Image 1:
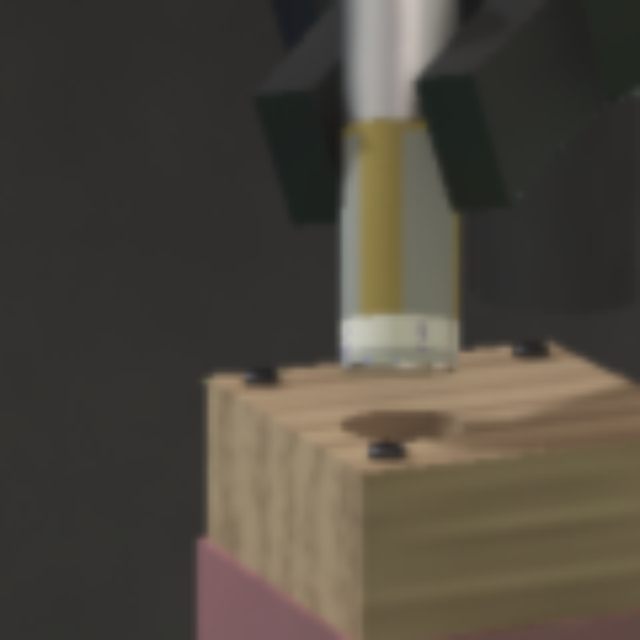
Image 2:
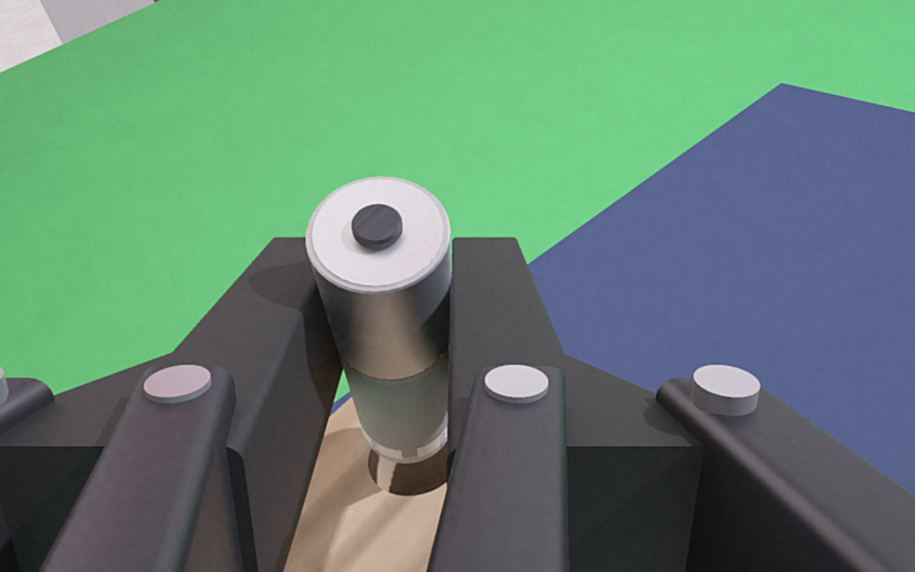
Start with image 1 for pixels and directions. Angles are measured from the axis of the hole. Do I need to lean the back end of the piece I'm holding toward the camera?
Yes.

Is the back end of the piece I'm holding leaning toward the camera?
No.

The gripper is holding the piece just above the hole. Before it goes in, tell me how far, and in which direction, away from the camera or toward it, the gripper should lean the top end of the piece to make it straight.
22 degrees, toward the camera

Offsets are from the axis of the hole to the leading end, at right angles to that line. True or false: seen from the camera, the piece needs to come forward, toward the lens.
False
